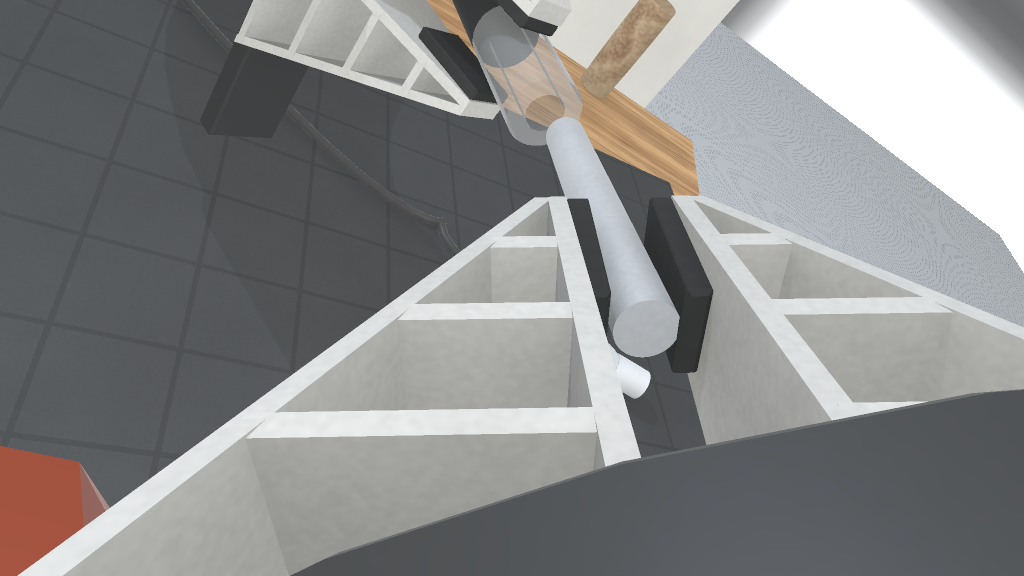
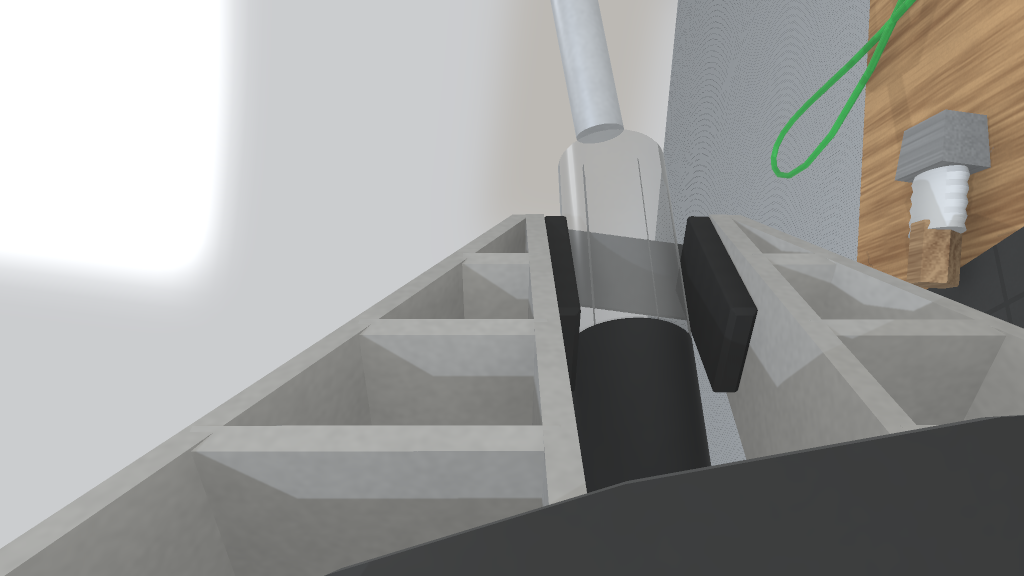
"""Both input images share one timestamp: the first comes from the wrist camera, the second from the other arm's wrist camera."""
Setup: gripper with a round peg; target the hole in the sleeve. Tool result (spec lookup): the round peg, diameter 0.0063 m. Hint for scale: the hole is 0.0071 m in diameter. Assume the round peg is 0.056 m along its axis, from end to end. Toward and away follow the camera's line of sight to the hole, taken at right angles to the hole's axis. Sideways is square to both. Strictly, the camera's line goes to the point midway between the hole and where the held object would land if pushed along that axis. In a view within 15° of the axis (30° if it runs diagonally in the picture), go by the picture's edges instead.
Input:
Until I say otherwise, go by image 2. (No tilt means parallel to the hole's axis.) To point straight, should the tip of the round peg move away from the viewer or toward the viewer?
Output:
toward
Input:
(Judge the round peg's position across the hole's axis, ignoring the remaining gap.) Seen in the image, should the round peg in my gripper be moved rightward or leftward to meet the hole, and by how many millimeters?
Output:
Rightward, 1.0 mm
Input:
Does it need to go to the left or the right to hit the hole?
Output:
right
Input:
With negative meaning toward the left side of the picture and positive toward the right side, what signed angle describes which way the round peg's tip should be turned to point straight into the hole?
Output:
-5°
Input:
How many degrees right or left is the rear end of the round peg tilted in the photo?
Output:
5° left.
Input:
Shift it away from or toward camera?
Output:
Toward
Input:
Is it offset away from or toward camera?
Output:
Away
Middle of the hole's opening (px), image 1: (544, 113)
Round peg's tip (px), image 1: (565, 136)
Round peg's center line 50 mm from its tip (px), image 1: (632, 295)
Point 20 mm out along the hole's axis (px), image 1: (584, 190)
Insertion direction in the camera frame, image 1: [-0.26, -0.74, 0.62]
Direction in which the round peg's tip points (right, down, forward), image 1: [-0.07, -0.51, 0.86]
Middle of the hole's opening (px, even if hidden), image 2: (610, 166)
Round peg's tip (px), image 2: (600, 133)
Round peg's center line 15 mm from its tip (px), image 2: (580, 30)
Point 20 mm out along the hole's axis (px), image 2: (599, 56)
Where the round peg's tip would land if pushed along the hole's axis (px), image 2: (603, 172)
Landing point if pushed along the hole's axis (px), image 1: (552, 112)
